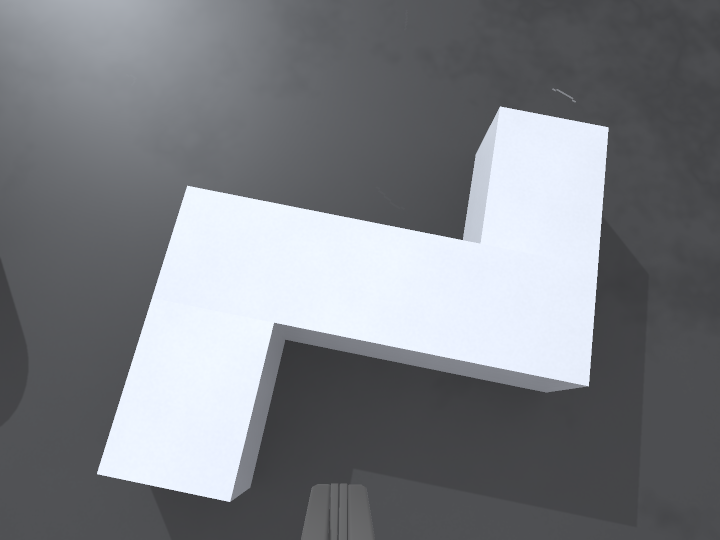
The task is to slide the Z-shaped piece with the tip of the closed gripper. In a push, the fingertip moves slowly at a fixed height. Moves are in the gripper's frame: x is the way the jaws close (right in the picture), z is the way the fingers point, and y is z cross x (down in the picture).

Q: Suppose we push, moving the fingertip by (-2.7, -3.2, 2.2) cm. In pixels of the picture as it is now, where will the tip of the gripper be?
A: (230, 319)

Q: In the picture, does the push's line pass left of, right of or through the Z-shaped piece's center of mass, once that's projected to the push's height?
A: Left of it

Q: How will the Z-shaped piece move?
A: It slides, and turns clockwise by about 15° (seen from above).

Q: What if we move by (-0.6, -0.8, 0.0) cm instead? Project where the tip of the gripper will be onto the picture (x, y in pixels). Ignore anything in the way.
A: (309, 460)

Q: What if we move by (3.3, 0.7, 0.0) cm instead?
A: (484, 518)

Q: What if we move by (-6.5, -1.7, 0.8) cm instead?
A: (48, 404)

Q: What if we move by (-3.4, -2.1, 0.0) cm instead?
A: (179, 408)
